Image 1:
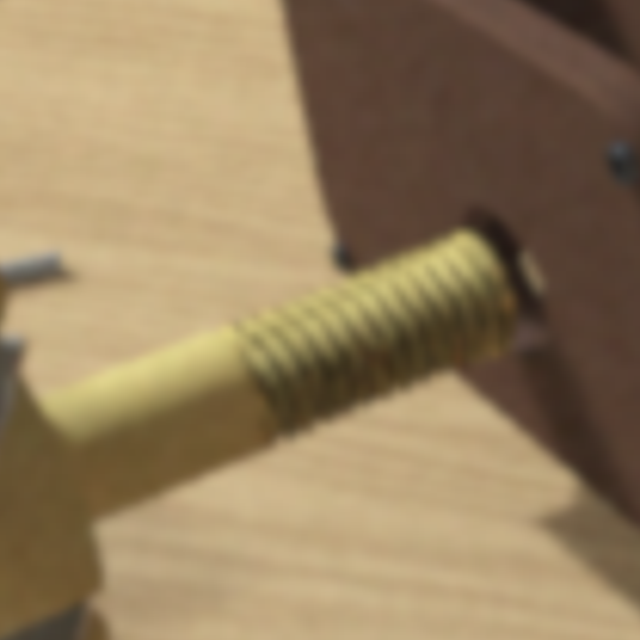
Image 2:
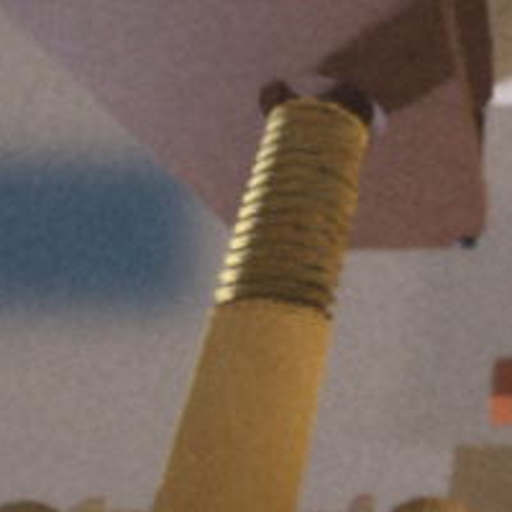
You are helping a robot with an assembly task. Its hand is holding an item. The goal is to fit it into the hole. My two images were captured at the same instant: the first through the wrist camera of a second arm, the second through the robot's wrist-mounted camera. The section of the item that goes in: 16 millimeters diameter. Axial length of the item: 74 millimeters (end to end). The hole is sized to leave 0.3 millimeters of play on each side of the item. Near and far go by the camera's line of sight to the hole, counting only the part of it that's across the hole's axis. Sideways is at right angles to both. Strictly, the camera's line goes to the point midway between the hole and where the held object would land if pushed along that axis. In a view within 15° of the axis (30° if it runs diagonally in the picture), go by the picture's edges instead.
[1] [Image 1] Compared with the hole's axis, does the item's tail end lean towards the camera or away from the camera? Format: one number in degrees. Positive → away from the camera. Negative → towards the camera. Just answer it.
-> 0

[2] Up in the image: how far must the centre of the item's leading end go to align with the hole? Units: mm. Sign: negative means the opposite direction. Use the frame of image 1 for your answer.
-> 0.2

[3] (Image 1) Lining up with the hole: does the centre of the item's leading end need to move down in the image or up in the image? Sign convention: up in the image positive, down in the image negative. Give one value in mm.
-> 0.2
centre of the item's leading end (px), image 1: (486, 291)
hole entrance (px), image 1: (504, 282)
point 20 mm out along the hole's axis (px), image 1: (362, 340)
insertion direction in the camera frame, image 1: [0.79, -0.37, 0.48]
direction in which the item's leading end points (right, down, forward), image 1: [0.79, -0.37, 0.48]
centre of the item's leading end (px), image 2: (320, 126)
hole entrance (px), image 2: (323, 114)
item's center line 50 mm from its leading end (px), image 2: (241, 446)
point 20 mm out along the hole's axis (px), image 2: (298, 217)
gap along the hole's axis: 2.7 mm
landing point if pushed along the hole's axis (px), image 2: (323, 113)
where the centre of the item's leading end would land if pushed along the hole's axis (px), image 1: (505, 283)
